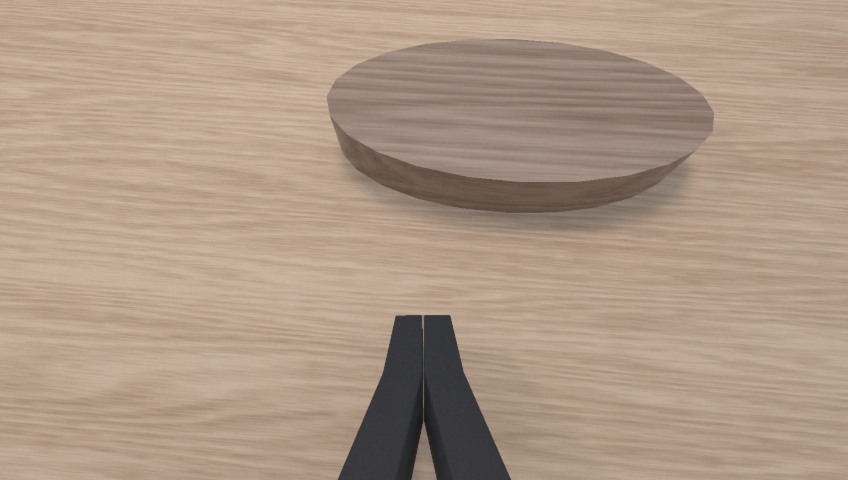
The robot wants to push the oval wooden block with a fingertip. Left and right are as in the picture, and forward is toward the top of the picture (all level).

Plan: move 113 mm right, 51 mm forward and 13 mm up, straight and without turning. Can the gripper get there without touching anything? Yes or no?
Yes
